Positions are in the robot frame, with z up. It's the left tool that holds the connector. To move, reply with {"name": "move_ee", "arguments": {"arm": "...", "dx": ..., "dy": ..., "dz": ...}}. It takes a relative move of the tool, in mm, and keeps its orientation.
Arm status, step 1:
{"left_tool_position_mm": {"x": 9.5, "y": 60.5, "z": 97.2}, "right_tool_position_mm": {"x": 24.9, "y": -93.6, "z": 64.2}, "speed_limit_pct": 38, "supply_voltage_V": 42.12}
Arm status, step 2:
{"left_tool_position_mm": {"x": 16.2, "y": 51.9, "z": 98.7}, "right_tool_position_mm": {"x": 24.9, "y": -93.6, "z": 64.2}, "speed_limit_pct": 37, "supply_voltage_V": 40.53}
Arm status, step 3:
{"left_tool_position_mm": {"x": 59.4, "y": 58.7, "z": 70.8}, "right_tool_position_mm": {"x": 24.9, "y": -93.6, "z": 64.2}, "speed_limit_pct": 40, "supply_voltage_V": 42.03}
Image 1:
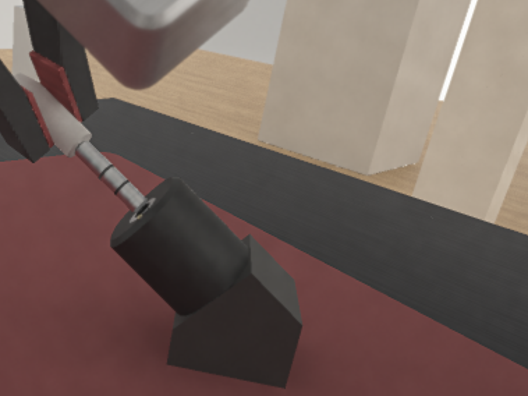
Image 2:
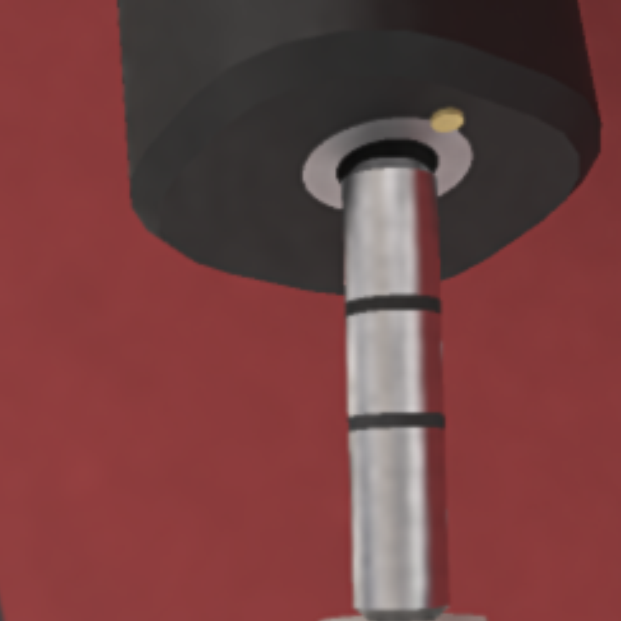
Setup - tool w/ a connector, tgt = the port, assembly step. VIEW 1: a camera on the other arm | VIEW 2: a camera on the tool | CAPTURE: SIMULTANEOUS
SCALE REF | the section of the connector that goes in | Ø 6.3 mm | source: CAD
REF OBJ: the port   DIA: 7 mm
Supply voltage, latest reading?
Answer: 42.03 V

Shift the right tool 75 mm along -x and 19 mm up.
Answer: {"name": "move_ee", "arguments": {"arm": "right", "dx": -75.0, "dy": 0.0, "dz": 19.0}}
